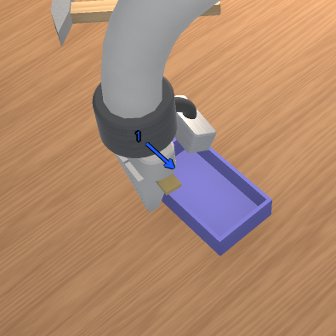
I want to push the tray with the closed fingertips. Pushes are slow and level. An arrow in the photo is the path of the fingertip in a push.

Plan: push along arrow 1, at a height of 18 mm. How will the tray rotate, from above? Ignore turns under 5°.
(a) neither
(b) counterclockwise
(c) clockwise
a
